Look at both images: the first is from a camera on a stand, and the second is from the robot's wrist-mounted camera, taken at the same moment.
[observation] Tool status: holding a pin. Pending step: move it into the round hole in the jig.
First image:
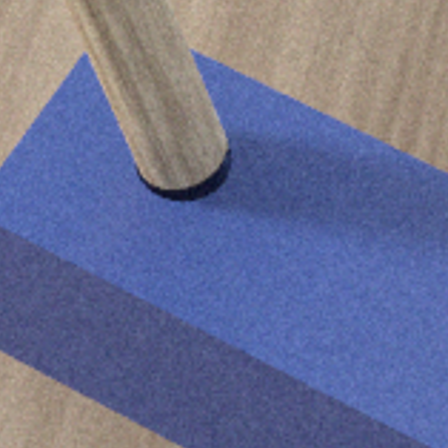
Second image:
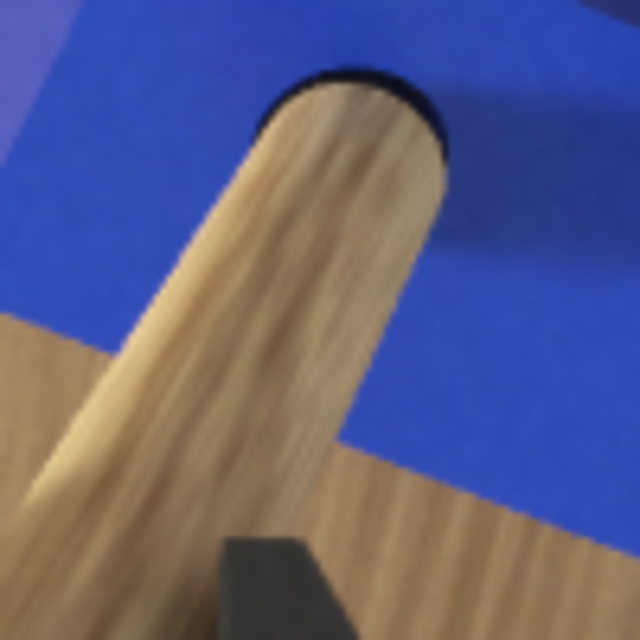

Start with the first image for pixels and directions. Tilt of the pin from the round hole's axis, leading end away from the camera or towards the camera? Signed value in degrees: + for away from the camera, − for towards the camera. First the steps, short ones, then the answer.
Leading end at (182, 152)
20 mm back along its center line: (133, 40)
If it were straight, that would be at (181, 55)
The difference has a component of 20.5 px away from the camera
At about 7.41 px/mm, that's 20.5 / 7.41 = 2.8 mm
Its rear end leans asin(2.8 / 20) = 8° that way, so its leading end points towards the camera
So: -8
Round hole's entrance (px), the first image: (183, 159)
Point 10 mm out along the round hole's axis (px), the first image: (182, 112)
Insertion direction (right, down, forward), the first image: [-0.03, 0.64, 0.76]
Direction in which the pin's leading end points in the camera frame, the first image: [0.24, 0.72, 0.65]
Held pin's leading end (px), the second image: (350, 171)
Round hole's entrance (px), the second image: (349, 155)
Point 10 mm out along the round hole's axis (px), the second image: (364, 242)
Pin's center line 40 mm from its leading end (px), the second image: (167, 506)
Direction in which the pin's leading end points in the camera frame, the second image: [0.32, -0.35, 0.88]
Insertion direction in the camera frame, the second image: [0.03, -0.46, 0.89]
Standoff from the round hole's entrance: 1.8 mm
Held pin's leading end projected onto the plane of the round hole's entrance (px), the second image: (348, 157)
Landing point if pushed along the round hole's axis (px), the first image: (182, 160)
